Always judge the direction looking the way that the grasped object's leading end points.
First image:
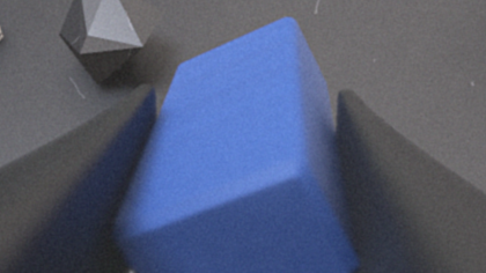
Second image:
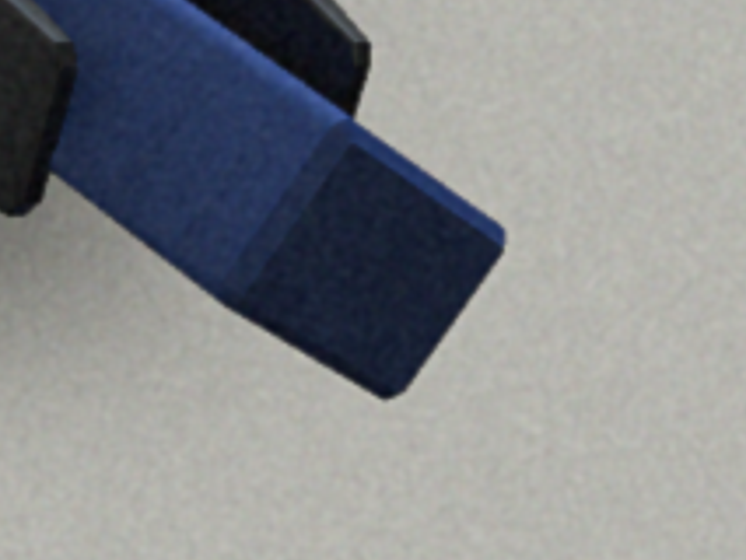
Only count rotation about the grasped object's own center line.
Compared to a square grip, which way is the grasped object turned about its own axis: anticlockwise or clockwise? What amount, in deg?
26° anticlockwise
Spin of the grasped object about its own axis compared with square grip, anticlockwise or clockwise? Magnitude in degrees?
26° anticlockwise
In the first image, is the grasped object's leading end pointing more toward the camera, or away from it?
away
